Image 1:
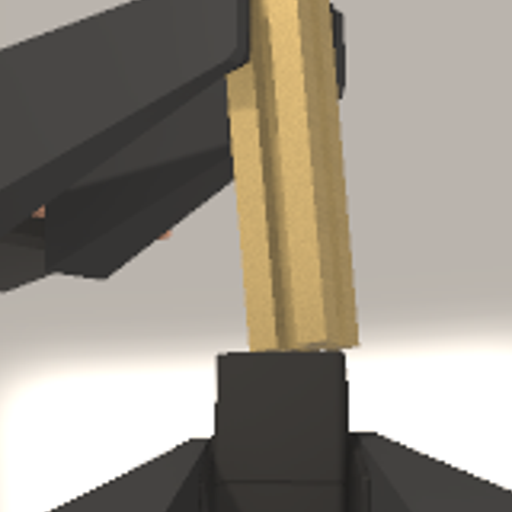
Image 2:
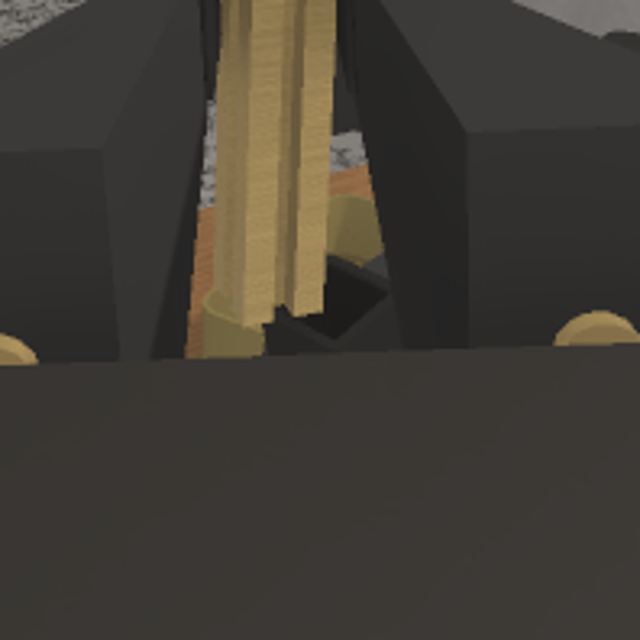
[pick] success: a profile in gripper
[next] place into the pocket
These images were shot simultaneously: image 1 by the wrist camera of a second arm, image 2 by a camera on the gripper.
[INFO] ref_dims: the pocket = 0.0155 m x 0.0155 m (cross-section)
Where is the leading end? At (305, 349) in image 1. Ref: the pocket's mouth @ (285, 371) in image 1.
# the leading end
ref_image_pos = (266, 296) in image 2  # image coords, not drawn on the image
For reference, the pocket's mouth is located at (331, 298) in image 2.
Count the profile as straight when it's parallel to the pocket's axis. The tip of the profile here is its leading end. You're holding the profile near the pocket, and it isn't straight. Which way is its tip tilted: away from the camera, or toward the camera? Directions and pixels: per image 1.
away

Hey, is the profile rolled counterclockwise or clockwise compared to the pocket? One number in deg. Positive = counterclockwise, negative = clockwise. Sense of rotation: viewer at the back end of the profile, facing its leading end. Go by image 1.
-22

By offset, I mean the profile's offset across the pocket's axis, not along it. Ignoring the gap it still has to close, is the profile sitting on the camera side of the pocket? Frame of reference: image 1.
No

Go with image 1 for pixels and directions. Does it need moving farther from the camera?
No.

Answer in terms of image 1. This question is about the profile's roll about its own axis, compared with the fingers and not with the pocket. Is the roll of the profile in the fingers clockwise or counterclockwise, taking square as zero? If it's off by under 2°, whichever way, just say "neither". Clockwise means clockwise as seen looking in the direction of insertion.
counterclockwise
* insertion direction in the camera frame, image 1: [-0.02, 0.97, -0.23]
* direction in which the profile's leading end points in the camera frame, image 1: [0.08, 1.00, -0.03]
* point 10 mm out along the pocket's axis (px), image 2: (322, 253)
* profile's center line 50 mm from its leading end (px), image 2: (275, 31)
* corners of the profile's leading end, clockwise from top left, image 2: (213, 281), (288, 267), (322, 311), (243, 327)
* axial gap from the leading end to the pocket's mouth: 8.1 mm
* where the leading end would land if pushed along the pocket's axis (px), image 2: (274, 332)
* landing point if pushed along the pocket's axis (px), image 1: (305, 392)

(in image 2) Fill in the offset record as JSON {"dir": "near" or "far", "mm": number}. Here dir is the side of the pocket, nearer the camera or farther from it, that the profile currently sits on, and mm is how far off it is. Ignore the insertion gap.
{"dir": "near", "mm": 6.2}
